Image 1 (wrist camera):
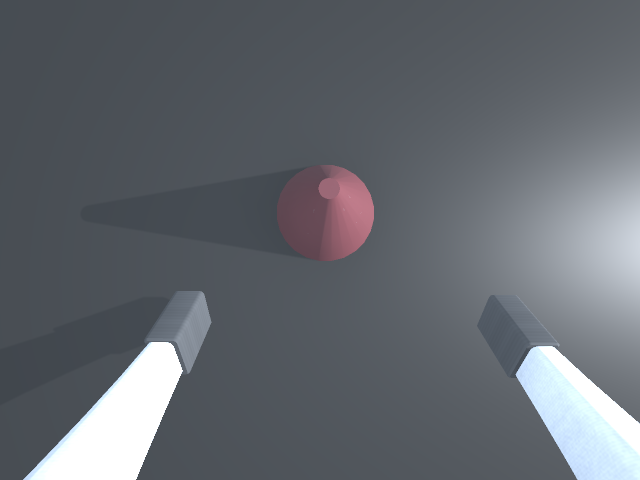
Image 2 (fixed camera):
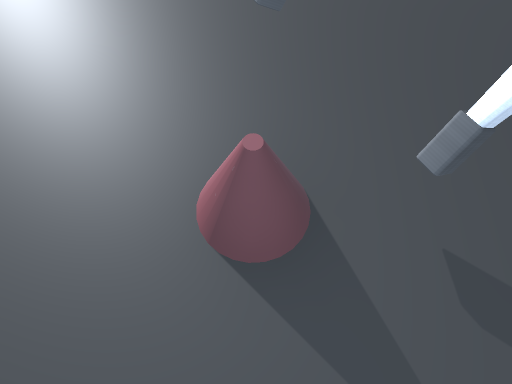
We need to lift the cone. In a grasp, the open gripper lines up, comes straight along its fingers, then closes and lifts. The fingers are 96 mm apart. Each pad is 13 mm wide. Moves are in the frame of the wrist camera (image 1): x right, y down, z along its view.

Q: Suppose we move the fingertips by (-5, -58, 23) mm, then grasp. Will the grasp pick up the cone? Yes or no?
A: No
